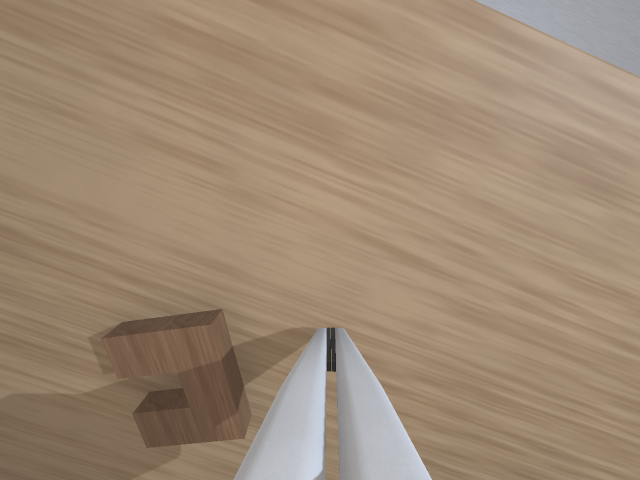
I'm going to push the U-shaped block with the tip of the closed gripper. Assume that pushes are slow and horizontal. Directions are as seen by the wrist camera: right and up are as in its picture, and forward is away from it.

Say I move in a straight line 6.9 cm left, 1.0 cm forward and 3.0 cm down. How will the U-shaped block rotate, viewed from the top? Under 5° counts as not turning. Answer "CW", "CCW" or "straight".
straight

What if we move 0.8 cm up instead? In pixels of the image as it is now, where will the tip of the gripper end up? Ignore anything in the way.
(330, 317)
